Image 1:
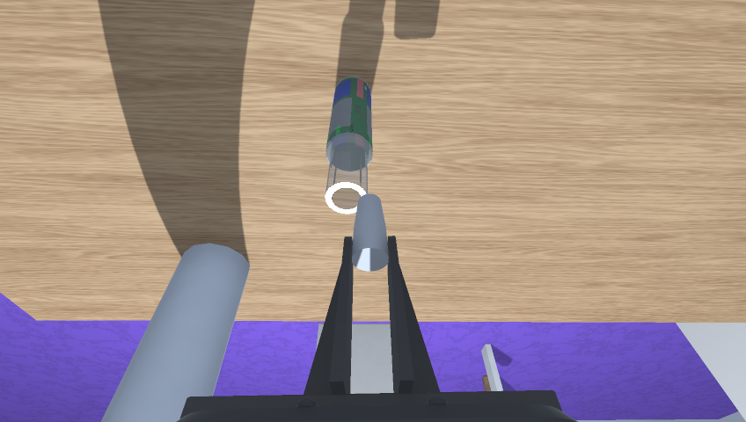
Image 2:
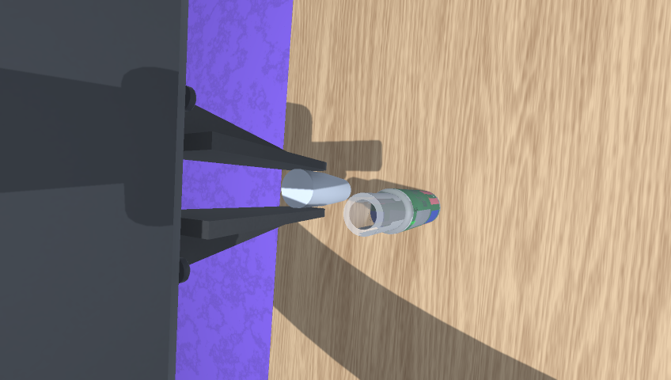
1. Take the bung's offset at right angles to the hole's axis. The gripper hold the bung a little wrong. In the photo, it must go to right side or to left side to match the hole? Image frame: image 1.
Left side
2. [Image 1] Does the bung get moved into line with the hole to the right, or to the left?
left
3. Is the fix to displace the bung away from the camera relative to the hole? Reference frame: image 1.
Yes
